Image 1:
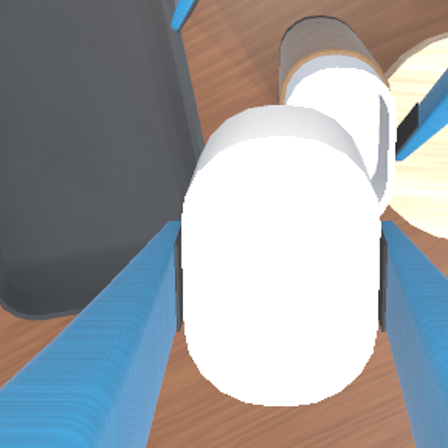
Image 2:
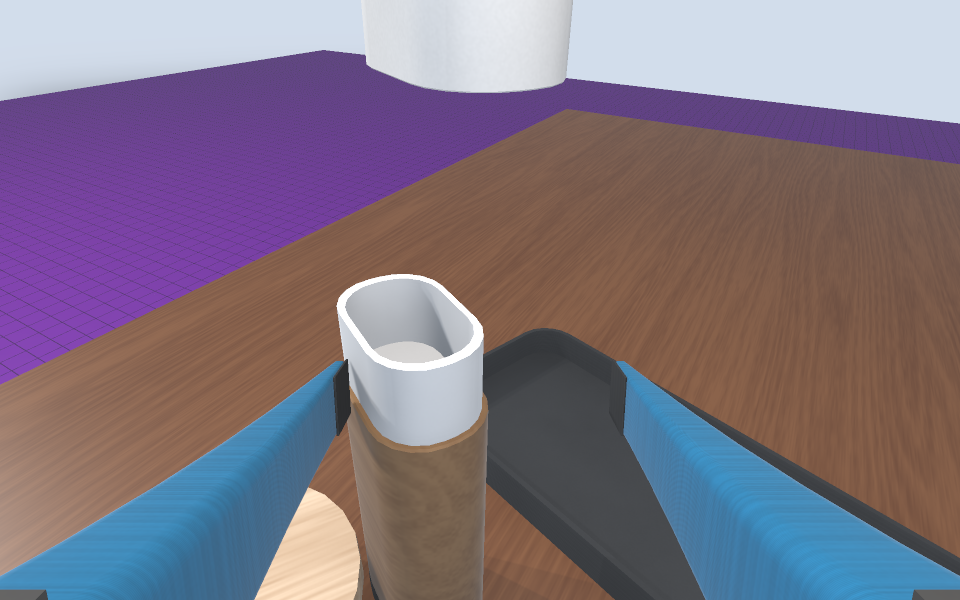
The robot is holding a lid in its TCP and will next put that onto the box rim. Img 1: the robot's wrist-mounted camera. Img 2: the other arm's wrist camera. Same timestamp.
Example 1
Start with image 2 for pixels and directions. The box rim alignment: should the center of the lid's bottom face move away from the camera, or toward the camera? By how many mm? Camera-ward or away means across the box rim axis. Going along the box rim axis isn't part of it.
toward, 7.5 mm

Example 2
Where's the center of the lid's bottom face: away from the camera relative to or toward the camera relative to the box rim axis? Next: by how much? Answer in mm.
away, 7.5 mm

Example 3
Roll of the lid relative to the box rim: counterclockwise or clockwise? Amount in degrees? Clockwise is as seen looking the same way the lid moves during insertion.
counterclockwise, 1°
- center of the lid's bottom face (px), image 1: (280, 224)
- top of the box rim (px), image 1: (339, 151)
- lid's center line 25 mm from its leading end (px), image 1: (280, 269)
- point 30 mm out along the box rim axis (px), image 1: (348, 181)
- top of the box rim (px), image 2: (407, 316)
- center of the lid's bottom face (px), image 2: (461, 70)
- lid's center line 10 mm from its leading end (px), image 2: (461, 21)
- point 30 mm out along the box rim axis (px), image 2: (401, 214)
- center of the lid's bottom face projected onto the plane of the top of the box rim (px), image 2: (461, 300)
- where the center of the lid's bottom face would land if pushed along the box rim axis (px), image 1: (280, 150)
